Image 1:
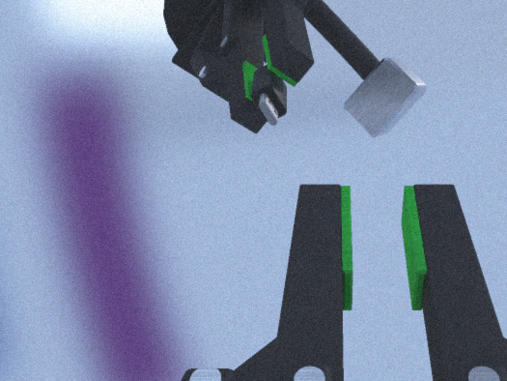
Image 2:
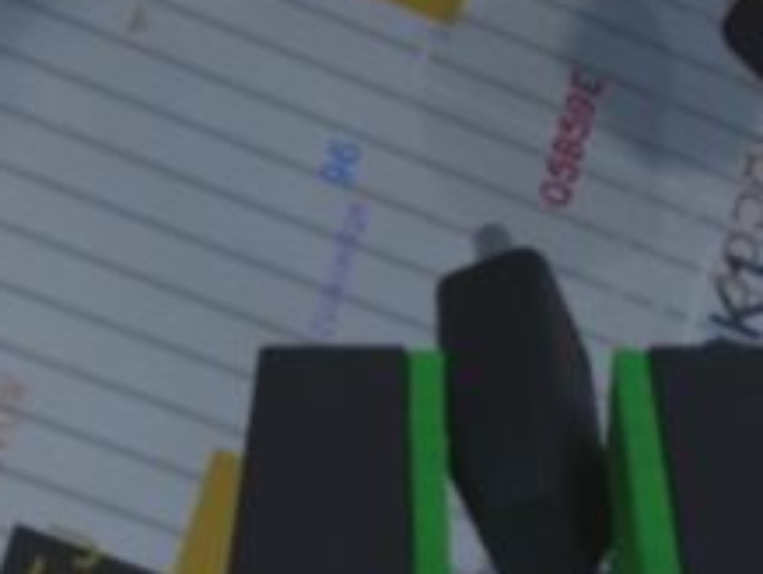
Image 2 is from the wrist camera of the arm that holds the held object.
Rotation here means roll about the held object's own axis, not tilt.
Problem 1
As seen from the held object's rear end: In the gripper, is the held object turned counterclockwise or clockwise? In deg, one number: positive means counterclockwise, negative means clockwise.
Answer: 23.4

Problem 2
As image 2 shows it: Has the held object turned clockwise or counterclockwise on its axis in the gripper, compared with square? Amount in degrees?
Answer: 23.4° counterclockwise

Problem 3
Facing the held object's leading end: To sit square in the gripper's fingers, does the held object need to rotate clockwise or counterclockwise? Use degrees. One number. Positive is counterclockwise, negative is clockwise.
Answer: 23.4

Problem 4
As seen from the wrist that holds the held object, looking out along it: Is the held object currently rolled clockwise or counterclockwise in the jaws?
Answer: counterclockwise
